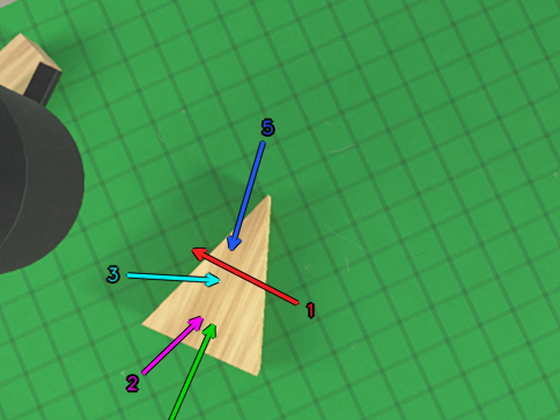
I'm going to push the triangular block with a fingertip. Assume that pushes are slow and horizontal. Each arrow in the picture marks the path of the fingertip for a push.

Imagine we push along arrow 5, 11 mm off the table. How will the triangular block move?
It slides, and turns clockwise by about 15° (seen from above).
